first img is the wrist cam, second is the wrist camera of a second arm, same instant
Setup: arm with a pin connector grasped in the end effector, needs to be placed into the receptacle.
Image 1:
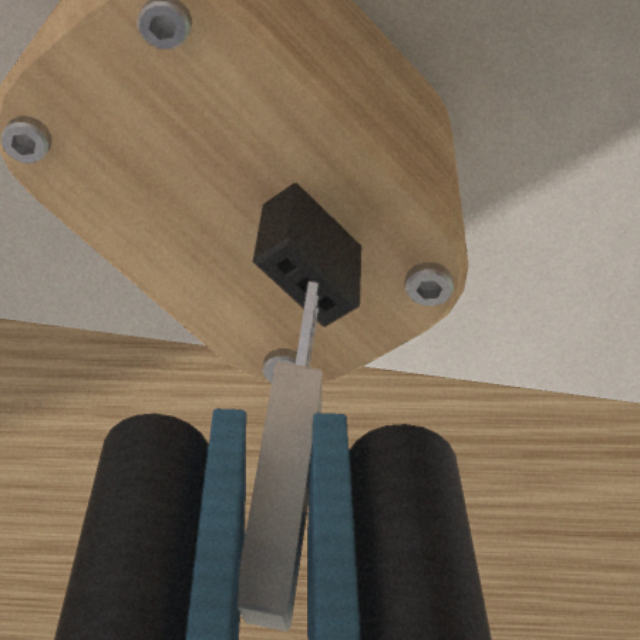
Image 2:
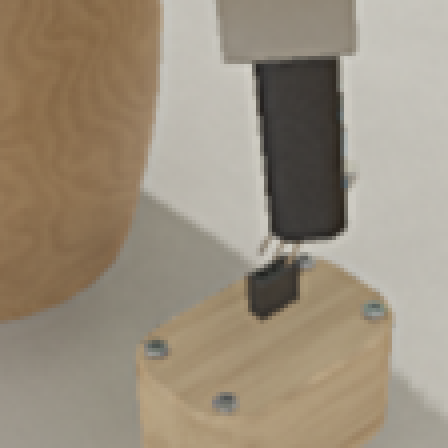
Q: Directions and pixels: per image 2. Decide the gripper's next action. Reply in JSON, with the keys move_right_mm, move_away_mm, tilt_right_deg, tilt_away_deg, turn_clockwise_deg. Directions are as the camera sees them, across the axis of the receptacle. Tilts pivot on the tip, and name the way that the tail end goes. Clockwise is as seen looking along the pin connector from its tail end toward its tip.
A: {"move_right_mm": 0.2, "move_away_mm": -0.7, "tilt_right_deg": -25, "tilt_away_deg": 5, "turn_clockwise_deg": -43}
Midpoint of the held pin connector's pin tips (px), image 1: (313, 297)
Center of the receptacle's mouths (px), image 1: (306, 286)
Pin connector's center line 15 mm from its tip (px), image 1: (283, 486)
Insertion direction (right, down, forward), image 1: [0.12, -0.49, 0.86]
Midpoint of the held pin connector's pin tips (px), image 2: (273, 258)
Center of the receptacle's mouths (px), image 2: (274, 267)
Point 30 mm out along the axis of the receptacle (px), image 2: (274, 117)
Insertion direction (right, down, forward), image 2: [0.00, 0.63, 0.77]
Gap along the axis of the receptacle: 1.4 mm
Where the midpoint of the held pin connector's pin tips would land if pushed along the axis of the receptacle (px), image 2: (273, 264)
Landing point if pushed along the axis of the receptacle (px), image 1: (314, 285)

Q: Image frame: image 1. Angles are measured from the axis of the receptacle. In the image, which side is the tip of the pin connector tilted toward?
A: Right

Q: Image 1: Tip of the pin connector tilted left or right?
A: Right
